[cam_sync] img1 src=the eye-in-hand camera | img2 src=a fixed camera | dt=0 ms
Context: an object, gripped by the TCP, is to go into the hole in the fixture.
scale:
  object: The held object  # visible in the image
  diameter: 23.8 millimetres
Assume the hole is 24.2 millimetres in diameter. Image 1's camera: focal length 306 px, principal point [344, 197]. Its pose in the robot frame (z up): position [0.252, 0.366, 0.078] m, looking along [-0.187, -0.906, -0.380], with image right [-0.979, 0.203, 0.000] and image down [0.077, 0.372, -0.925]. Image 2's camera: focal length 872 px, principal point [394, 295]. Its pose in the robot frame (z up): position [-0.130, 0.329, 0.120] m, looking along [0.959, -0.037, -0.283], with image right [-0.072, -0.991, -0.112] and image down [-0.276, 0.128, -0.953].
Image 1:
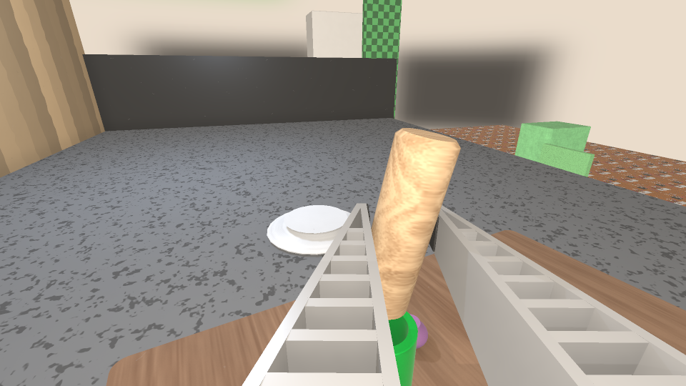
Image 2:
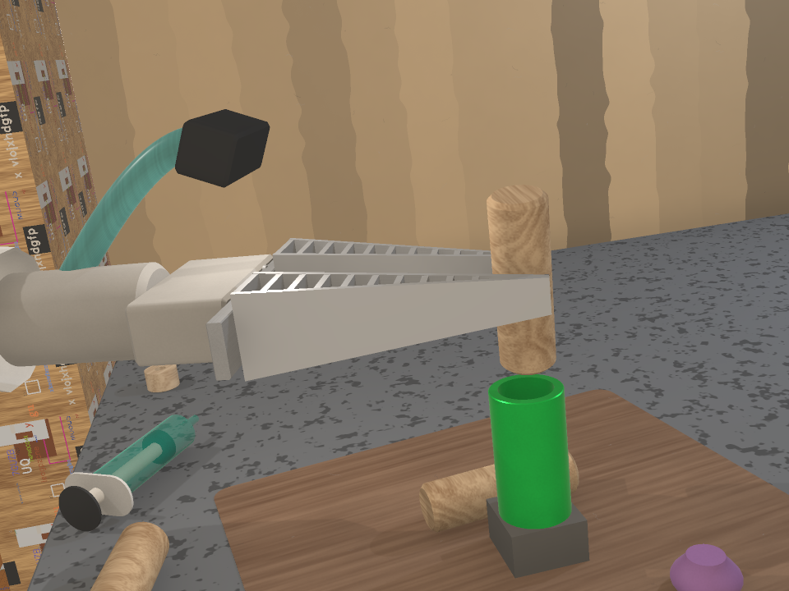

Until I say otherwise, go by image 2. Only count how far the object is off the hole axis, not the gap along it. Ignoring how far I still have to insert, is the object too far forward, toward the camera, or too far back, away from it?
It's too far back.

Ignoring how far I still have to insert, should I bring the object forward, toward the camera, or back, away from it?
I should bring it forward.

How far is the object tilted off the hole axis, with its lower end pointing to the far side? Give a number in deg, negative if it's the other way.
11
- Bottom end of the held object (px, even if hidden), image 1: [379, 303]
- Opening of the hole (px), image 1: [381, 325]
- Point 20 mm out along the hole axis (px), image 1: [384, 290]
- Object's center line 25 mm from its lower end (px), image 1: [393, 256]
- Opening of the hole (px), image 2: [525, 388]
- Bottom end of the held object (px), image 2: [528, 362]
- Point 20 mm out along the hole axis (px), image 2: [522, 344]
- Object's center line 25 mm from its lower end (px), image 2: [524, 311]
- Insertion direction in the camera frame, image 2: [0.11, 0.95, 0.28]
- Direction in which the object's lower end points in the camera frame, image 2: [0.13, 0.88, 0.46]
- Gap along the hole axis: 11.2 mm
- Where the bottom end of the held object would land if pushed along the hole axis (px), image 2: [529, 386]
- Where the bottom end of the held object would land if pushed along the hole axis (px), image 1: [378, 322]

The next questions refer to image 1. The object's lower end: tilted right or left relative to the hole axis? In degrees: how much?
11 degrees left

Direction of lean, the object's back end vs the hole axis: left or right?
Right
